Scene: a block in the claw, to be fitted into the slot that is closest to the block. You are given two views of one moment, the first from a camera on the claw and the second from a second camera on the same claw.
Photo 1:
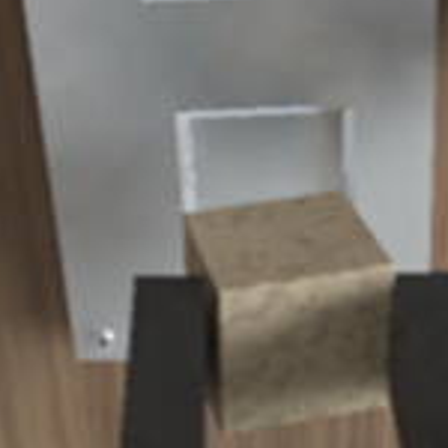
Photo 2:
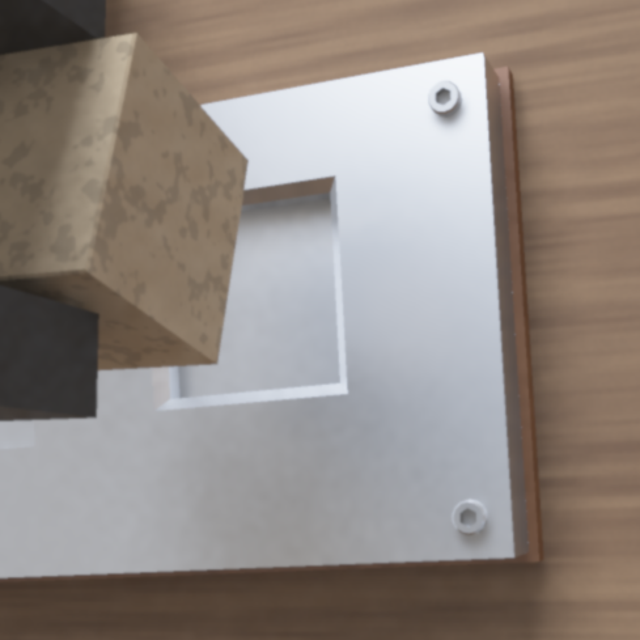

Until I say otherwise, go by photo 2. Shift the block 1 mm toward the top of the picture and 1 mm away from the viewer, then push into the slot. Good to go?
No. Swing the block's rear end 15° toward the bottom of the picture and 6° toward the viewer, pivoting on its leading end. Turn it 3° anticlockwise, as seen from its rear end. Then make that move, and slide it straight in.
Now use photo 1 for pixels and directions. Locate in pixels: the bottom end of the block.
(262, 269)
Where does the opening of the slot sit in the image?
(267, 186)
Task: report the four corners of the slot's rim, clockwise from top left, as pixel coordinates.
(185, 121), (344, 114), (345, 247), (196, 253)
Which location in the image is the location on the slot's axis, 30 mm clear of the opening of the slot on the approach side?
(270, 282)
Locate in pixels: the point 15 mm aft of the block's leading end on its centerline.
(290, 322)
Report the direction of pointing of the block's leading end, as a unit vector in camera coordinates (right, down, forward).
[-0.23, -0.48, 0.85]
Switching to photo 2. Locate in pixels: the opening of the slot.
(242, 295)
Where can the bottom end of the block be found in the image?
(137, 268)
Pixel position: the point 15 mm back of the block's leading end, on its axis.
(51, 201)
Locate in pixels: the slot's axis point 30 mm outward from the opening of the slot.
(108, 251)
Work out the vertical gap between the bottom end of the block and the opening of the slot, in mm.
25 mm
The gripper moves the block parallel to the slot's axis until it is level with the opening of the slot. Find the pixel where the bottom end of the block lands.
(246, 303)
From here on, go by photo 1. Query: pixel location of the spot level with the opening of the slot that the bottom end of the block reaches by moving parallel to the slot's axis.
(261, 189)
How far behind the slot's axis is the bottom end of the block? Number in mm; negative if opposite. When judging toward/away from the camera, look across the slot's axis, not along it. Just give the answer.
1
